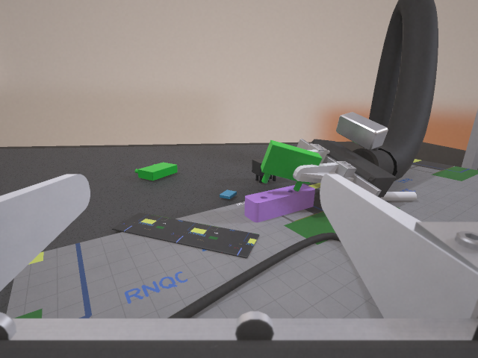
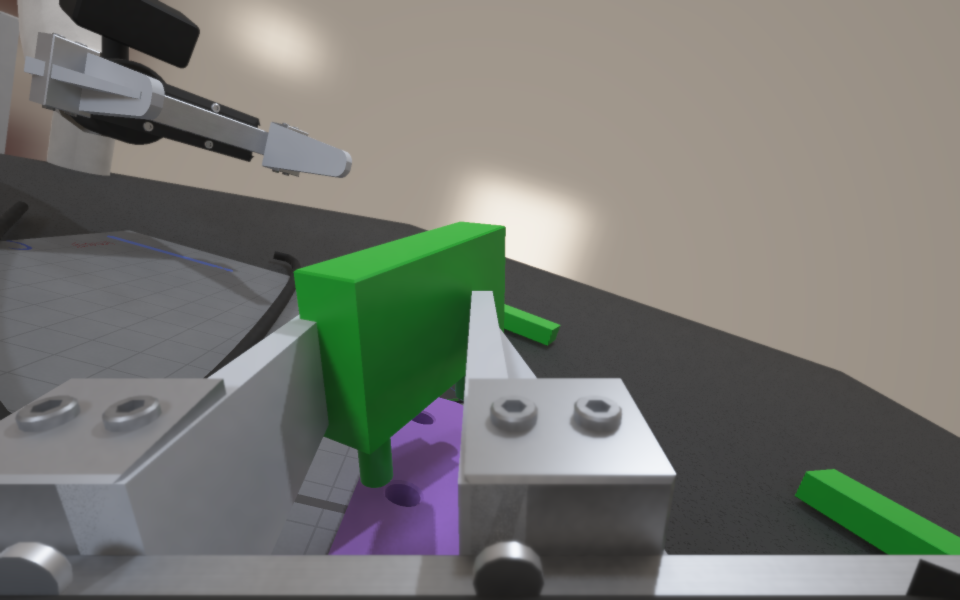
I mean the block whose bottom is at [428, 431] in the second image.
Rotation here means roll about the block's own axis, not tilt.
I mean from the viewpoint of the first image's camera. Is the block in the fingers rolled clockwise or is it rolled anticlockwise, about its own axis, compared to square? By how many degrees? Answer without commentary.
clockwise, 28°
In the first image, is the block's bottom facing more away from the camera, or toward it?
away
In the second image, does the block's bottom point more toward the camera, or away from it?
away
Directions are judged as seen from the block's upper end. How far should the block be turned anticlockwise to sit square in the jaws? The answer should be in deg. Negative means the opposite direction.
28
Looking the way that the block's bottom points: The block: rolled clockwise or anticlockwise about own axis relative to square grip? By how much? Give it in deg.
clockwise, 28°
